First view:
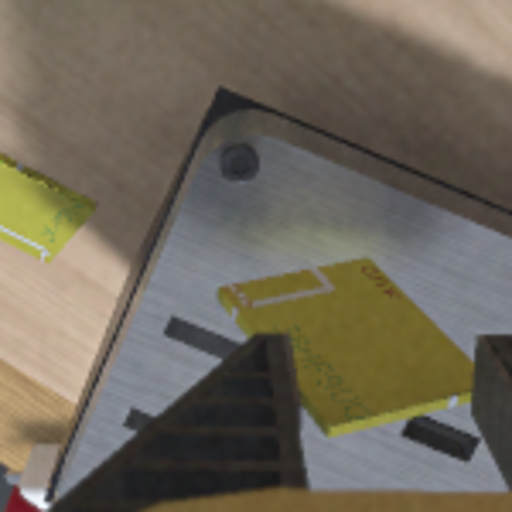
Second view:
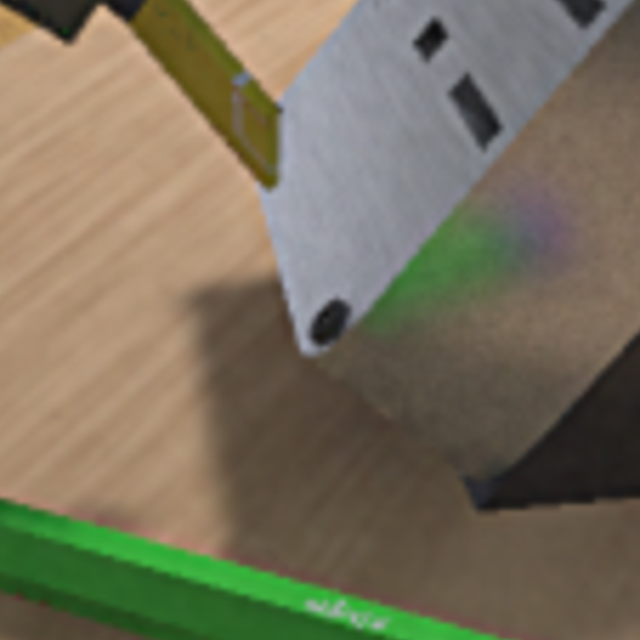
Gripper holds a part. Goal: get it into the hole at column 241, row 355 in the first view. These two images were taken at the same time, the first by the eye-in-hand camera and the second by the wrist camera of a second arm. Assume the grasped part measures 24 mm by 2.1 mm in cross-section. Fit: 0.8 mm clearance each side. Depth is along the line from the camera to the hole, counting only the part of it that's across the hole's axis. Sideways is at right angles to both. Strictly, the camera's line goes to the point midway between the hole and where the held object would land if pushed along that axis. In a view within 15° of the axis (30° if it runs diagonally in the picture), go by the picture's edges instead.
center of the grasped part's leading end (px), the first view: (293, 277)
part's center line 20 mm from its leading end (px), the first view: (365, 356)
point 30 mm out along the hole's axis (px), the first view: (244, 427)
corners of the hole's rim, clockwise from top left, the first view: (171, 314), (320, 375), (310, 395), (162, 335)
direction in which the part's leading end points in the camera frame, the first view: [-0.40, -0.55, 0.73]
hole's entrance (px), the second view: (474, 109)
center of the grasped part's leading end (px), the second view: (274, 153)
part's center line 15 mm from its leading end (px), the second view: (194, 59)
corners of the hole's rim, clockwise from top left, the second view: (467, 70), (504, 127), (482, 152), (447, 93)
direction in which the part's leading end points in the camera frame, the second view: [0.63, 0.77, -0.10]
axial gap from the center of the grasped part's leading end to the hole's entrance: 15.6 mm
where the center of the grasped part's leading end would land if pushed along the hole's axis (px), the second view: (372, 231)
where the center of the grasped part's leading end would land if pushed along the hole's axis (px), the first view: (288, 250)
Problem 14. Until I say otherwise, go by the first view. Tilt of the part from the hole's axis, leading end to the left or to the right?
left
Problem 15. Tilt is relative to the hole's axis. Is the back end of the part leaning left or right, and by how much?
Right, 23°
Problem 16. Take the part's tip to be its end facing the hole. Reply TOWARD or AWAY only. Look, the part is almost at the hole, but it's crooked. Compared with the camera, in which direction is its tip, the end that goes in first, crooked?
TOWARD
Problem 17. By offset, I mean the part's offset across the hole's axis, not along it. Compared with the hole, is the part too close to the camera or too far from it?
Too close
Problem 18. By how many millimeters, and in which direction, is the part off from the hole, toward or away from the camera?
16.3 mm toward the camera
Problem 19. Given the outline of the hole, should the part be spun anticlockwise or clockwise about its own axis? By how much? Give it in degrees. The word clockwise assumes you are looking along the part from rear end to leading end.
23 degrees clockwise
